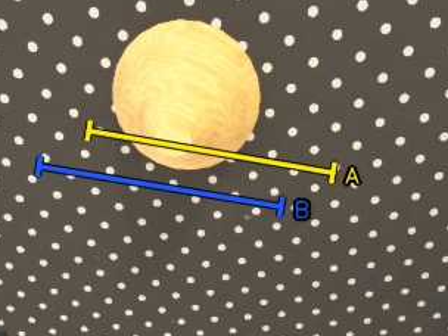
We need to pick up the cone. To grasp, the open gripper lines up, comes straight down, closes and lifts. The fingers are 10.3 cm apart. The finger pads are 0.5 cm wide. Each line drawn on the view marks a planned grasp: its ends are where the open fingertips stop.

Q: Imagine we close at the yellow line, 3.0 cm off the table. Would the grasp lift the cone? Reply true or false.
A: false
